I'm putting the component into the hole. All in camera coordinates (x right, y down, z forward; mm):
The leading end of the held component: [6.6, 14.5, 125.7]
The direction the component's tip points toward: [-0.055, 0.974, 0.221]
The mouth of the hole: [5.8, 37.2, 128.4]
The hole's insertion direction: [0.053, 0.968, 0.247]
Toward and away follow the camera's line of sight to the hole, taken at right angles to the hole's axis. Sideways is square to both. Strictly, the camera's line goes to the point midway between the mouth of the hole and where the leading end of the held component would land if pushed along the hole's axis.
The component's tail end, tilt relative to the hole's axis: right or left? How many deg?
right, 6°
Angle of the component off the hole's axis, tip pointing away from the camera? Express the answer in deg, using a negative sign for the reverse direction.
-2
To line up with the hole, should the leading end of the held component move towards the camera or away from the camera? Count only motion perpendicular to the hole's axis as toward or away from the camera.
towards
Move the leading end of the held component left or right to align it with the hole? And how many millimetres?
left, 2 mm
